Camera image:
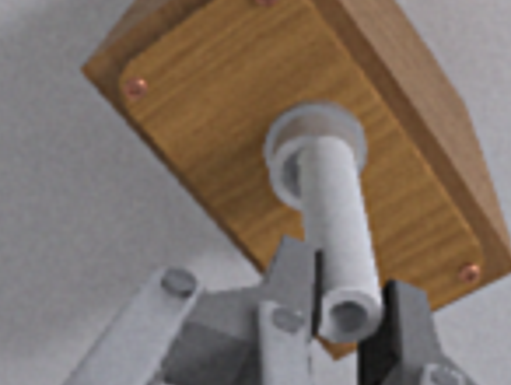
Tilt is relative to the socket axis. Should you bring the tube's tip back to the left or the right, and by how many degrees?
The right, 5°
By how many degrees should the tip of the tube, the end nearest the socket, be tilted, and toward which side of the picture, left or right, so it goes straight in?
5° to the right
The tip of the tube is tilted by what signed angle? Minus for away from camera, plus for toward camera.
+2°
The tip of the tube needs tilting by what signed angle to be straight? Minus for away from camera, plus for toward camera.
-2°
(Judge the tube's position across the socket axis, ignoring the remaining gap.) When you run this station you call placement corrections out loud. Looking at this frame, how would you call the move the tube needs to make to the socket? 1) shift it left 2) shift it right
1
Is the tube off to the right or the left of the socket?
It's off to the right.
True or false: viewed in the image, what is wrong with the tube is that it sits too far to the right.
True
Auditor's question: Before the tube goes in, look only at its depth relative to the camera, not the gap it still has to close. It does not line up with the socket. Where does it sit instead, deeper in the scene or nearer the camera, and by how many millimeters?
Nearer the camera, 7.5 mm
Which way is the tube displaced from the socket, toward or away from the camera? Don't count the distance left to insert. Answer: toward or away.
toward
